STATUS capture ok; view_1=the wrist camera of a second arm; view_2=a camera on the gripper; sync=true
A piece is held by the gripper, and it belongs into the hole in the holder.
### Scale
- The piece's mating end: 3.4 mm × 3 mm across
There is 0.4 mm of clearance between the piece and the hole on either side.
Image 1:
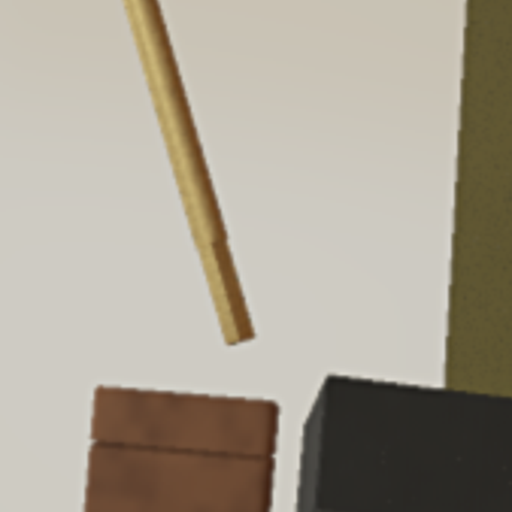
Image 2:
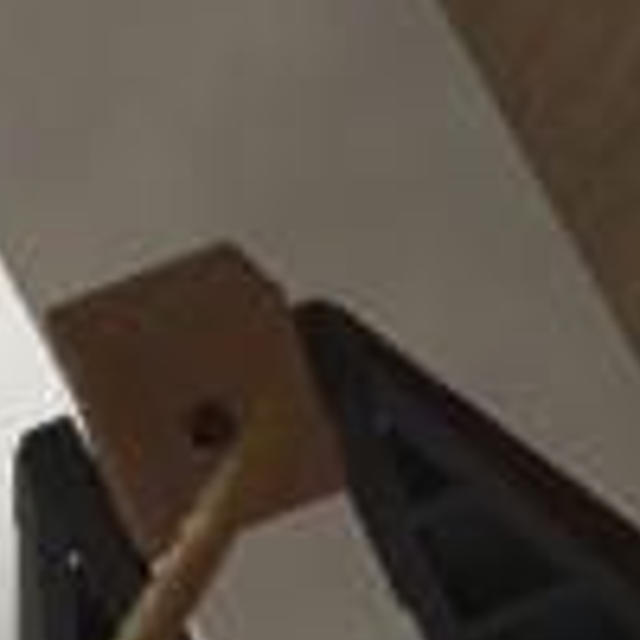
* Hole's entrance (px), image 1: (191, 394)
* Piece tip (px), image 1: (241, 342)
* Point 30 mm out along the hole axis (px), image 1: (217, 88)
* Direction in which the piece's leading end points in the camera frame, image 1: [0.28, 0.96, -0.07]
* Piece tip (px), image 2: (278, 416)
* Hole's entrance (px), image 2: (212, 424)
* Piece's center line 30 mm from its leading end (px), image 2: (196, 557)
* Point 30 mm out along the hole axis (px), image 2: (275, 506)
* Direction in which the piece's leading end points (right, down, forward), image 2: [0.35, -0.37, 0.86]
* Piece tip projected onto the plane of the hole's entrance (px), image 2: (267, 403)
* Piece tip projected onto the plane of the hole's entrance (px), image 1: (236, 397)
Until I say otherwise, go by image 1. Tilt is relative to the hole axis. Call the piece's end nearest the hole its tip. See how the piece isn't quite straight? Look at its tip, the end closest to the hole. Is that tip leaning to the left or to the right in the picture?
Right
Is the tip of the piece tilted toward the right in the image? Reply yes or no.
yes
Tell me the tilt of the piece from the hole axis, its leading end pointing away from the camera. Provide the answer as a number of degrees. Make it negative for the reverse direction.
0
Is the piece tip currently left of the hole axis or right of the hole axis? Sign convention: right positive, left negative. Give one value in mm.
4.4
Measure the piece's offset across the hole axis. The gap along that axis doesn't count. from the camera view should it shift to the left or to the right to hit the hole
to the left
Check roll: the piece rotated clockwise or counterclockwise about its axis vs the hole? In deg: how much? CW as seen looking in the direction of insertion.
Can't tell exactly from this view: probably between 29 deg clockwise and 6 deg counterclockwise. I'd look again from closer, or from another side.
